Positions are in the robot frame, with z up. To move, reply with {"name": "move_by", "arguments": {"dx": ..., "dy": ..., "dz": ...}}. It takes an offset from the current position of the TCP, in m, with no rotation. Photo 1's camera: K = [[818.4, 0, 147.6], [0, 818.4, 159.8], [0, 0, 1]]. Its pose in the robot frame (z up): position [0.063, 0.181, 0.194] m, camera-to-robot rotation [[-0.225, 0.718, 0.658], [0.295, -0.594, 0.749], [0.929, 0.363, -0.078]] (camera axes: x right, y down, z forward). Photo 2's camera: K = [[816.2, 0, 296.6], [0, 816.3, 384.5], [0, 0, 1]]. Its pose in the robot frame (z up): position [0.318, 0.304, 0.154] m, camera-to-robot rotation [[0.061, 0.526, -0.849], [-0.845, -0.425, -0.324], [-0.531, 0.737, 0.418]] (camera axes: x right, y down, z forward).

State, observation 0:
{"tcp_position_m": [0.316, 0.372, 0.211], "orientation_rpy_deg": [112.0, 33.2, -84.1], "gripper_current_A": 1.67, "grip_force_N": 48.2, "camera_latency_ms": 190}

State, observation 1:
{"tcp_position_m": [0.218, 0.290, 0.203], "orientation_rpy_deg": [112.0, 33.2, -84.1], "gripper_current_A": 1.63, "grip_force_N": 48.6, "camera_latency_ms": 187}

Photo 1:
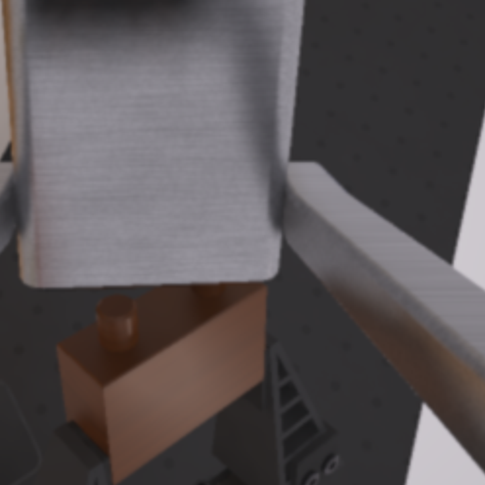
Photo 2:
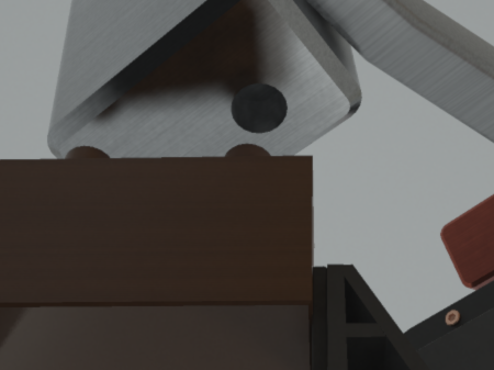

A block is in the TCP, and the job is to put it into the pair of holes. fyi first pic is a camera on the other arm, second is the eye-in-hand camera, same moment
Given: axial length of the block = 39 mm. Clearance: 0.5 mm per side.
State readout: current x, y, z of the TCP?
[0.218, 0.290, 0.203]
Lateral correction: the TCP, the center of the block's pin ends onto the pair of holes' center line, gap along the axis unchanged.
{"name": "move_by", "arguments": {"dx": -0.002, "dy": -0.006, "dz": 0.001}}
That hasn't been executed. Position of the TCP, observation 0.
[0.316, 0.372, 0.211]
